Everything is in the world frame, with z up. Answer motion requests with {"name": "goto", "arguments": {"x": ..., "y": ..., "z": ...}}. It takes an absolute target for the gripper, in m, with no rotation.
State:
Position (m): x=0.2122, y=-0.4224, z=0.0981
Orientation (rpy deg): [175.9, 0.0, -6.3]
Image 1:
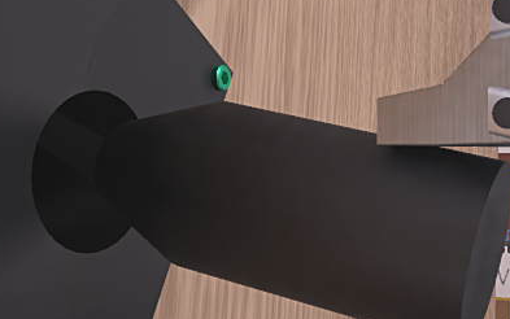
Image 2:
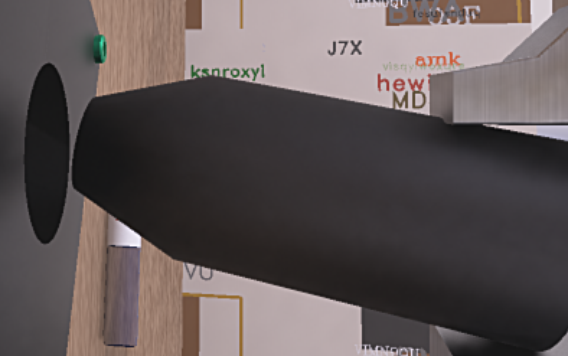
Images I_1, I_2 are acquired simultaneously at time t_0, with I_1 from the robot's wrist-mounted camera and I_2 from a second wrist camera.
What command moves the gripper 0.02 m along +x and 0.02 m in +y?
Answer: {"name": "goto", "arguments": {"x": 0.2322, "y": -0.4024, "z": 0.0981}}
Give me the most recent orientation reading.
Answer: [175.9, 0.0, -6.3]
